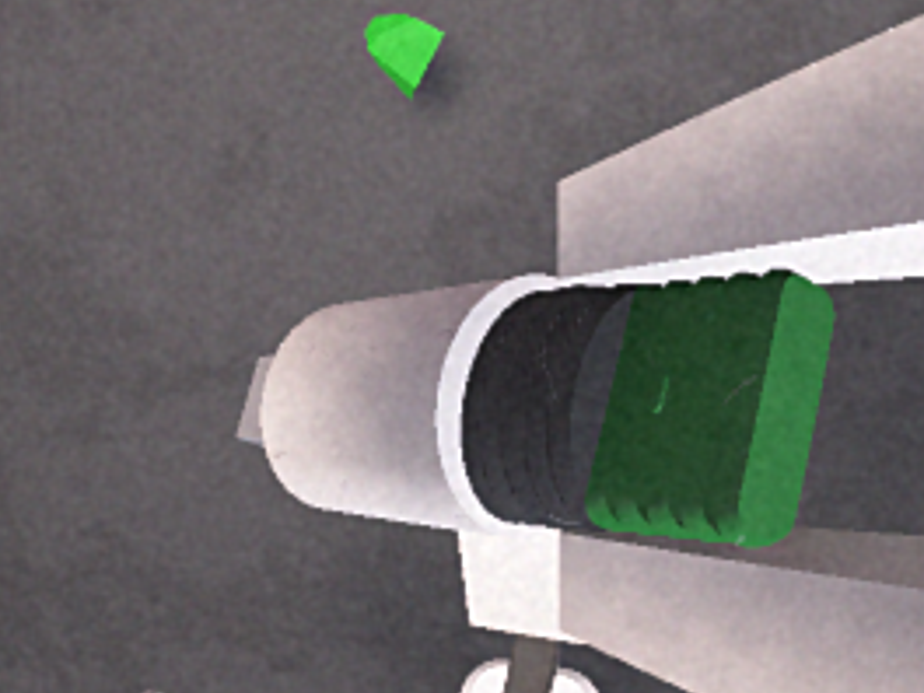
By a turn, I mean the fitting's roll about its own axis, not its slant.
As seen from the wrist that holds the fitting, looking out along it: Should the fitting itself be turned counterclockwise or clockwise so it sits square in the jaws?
Counterclockwise

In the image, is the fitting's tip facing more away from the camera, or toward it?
Away

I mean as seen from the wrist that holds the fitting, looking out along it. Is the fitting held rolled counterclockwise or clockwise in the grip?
Clockwise

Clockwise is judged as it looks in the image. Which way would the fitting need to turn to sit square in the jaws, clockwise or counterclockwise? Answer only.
Counterclockwise
